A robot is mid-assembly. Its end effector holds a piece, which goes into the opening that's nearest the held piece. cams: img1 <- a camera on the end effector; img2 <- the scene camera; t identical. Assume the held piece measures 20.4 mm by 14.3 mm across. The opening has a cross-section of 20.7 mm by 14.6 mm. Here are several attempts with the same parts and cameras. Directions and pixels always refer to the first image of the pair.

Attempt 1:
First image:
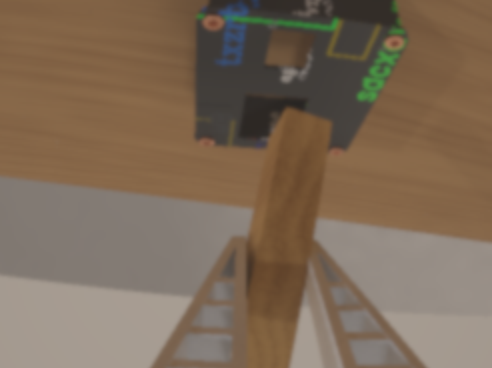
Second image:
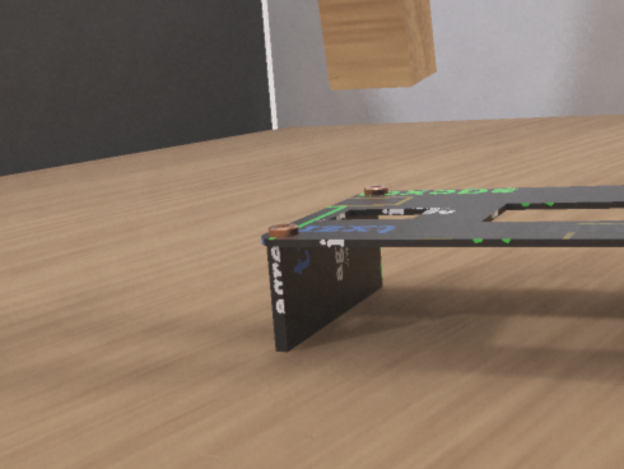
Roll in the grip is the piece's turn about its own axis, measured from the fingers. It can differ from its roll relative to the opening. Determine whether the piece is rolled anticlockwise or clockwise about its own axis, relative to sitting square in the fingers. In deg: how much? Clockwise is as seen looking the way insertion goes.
Clockwise, 10.8°
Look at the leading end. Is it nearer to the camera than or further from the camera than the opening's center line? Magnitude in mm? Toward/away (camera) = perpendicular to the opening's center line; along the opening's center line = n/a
Further, 2.4 mm
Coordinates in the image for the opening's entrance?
(289, 51)
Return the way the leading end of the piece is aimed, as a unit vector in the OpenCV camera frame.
[0.22, -0.91, 0.35]
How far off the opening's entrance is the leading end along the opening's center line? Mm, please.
30.6 mm

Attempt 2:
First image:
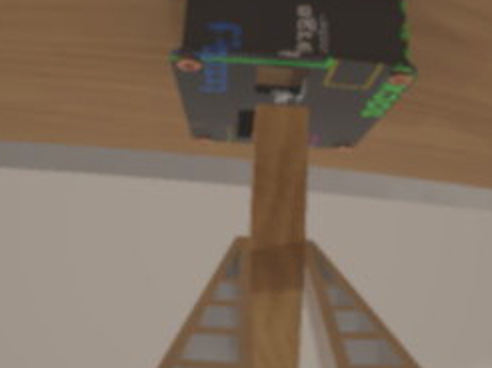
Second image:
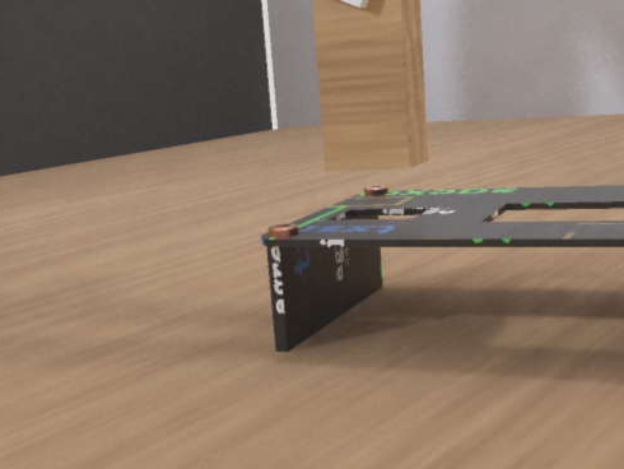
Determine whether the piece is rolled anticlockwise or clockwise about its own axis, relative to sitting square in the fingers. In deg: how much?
0.0°
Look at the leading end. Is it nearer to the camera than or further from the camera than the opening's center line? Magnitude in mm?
0.0 mm
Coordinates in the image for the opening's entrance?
(280, 82)
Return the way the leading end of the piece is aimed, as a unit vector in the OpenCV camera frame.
[0.05, -0.99, 0.11]
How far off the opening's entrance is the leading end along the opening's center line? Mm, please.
11.3 mm
